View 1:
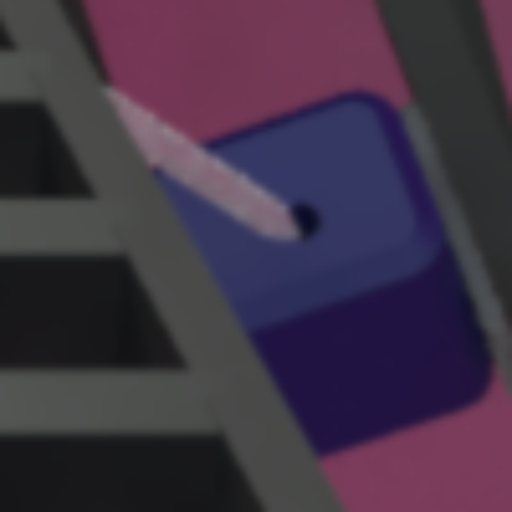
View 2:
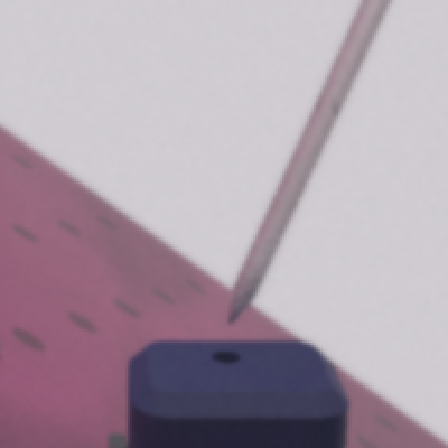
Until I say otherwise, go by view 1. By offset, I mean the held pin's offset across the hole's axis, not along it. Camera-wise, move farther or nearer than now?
Farther
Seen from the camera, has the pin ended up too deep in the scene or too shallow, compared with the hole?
Too shallow
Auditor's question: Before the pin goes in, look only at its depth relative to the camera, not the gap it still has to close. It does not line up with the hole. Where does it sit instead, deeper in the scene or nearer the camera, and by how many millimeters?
Nearer the camera, 2 mm
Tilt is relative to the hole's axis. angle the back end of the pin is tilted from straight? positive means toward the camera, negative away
-8°
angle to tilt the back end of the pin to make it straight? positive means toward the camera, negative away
+8°
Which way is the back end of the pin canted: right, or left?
It's canted left.
